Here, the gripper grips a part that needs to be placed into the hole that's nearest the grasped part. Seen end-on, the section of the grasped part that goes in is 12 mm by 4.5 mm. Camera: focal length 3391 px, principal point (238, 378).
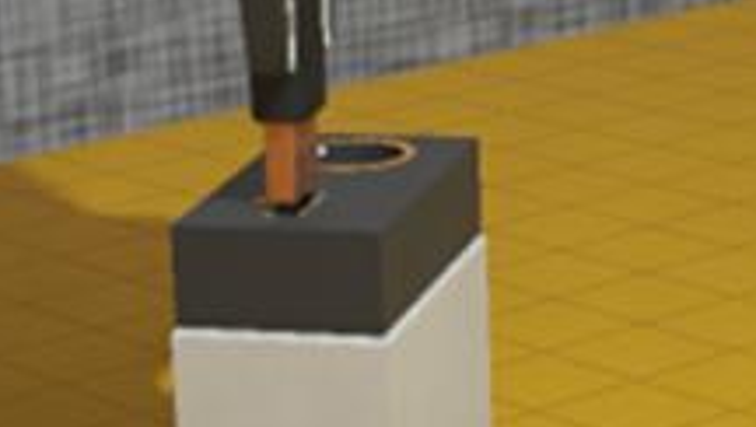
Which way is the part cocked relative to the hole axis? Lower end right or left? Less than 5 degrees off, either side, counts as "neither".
neither
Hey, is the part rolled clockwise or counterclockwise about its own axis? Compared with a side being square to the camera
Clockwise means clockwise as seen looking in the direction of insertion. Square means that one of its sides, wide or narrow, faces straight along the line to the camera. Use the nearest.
Clockwise
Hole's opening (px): (294, 203)
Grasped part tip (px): (293, 192)
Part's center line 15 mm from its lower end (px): (288, 93)
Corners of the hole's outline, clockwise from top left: (265, 214), (290, 192), (323, 193), (298, 215)
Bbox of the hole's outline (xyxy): [265, 192, 323, 215]
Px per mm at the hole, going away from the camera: 1.7
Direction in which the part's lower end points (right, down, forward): [0.05, 0.95, 0.31]
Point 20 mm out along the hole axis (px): (288, 71)
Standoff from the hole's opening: 2 mm
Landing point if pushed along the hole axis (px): (294, 203)
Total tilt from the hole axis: 0 degrees
